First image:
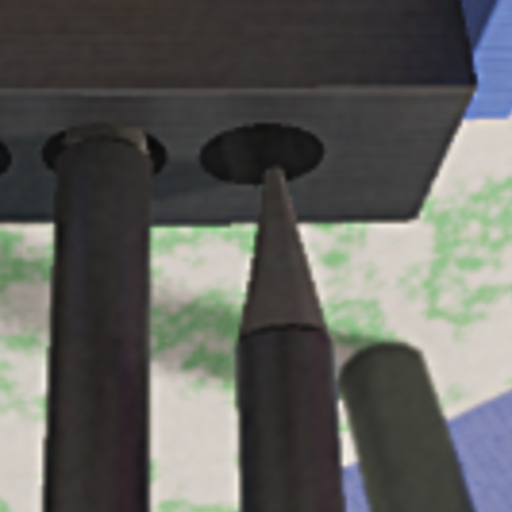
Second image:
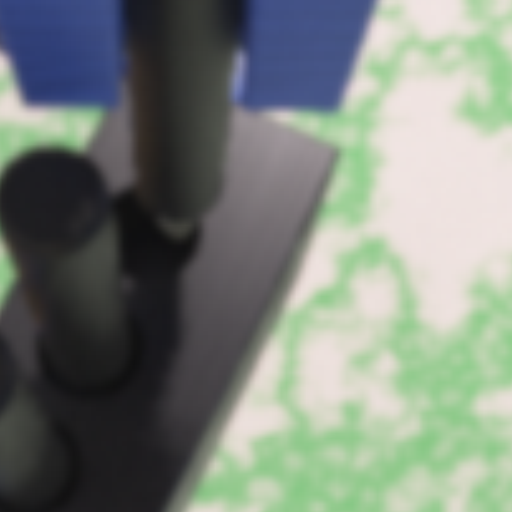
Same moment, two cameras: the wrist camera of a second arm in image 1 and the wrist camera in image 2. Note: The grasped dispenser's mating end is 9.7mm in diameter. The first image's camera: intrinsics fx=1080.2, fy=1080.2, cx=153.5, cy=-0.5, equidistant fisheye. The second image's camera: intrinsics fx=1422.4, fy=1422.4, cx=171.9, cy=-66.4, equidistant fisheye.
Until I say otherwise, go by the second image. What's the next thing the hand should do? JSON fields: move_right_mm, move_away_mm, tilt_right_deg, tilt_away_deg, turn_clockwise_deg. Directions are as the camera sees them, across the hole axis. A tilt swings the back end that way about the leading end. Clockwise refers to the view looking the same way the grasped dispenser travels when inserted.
{"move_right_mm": -3.8, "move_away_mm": 0.1, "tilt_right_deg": 0, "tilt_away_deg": 0, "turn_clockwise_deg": 0}
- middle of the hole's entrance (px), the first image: (261, 156)
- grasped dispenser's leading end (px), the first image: (273, 172)
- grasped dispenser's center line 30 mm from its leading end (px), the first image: (288, 430)
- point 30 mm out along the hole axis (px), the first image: (275, 420)
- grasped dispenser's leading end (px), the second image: (178, 231)
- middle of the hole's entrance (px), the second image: (149, 231)
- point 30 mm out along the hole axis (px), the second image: (145, 154)
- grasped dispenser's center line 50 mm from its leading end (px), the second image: (181, 85)
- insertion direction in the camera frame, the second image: [0.00, 0.48, 0.88]
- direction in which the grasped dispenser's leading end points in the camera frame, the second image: [0.00, 0.48, 0.88]
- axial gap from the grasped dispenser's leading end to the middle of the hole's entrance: 0.2 mm
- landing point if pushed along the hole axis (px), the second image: (178, 231)
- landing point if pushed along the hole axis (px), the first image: (273, 170)
